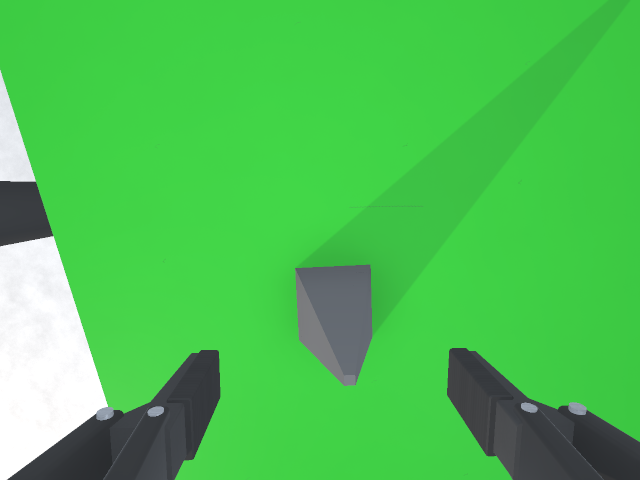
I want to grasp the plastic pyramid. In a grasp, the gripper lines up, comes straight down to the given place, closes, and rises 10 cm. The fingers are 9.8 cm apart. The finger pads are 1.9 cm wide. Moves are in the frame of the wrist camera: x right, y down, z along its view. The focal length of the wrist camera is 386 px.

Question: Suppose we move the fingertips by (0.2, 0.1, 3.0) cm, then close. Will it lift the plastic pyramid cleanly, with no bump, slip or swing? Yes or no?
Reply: Yes
